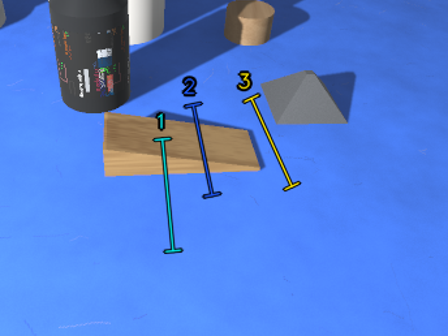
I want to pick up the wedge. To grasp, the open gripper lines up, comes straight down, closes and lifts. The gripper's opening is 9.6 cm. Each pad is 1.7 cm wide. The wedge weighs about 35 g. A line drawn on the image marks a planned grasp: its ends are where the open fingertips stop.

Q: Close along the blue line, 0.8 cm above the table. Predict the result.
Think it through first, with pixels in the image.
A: Open fingertips: (193, 105) and (212, 195)
Way in: clear.
The fingers overlap it by 0.4 cm from their tips.
Width at the pads: 4.0 cm
Once gripped, the pads press on it head-on.
Weight: about 35 g
Center of mass: (161, 145), 2.8 cm horizontally from the middle of where it's gripped
The pads can hold that.
Answer: It's held firmly, and lifts cleanly.
